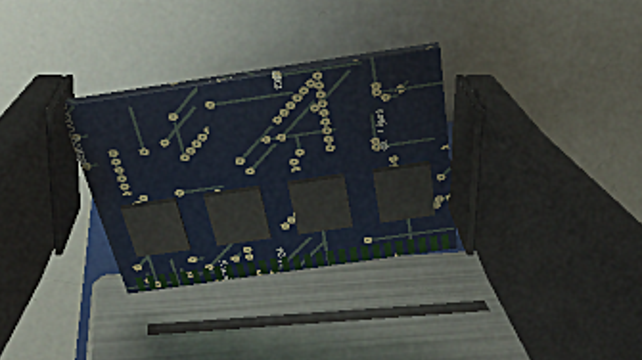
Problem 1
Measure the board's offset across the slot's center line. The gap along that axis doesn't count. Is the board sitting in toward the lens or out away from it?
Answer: out
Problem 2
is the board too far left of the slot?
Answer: yes
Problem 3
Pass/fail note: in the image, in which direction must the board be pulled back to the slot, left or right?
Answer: Right
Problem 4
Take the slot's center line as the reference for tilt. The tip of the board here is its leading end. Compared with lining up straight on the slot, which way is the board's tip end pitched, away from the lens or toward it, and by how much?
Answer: Away from the lens, 19°
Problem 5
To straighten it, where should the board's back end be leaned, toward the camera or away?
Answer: It should be leaned away from the camera.
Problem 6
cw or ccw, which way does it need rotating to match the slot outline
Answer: ccw
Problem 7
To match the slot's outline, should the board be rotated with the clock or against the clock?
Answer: against
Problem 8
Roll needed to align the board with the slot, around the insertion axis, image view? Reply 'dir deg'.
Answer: ccw 7
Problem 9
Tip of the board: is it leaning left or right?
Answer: Right.
